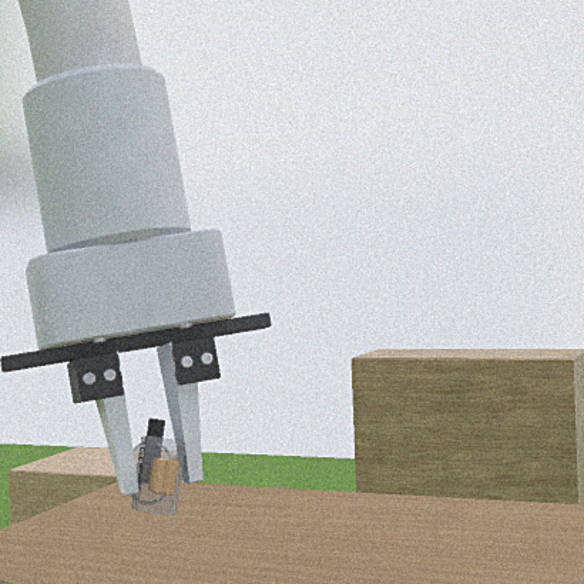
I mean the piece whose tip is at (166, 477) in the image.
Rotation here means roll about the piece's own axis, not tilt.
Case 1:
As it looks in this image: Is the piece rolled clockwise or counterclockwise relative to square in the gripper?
Clockwise
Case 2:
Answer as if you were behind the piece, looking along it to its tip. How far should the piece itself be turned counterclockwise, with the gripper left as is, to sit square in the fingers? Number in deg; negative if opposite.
-18
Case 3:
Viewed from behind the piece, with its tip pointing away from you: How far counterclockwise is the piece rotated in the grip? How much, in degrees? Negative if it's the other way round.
18
